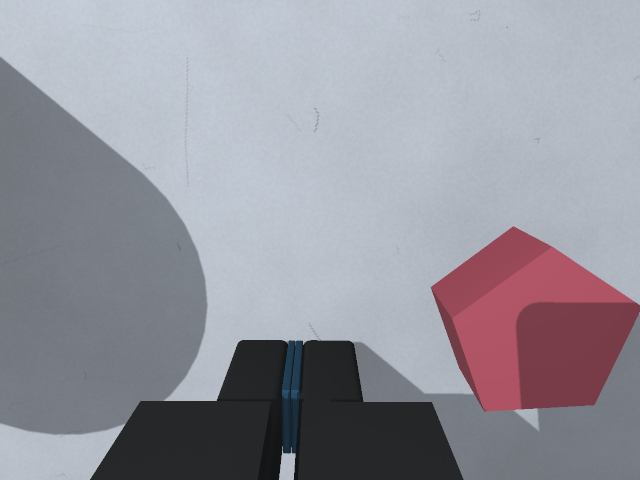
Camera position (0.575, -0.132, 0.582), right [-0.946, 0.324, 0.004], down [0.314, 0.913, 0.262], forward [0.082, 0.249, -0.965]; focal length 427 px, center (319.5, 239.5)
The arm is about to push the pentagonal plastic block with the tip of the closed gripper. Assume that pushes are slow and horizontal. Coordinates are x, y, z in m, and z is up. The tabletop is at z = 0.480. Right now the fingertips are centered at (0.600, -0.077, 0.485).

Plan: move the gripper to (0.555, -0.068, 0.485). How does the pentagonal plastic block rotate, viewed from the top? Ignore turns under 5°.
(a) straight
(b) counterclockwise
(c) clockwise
b
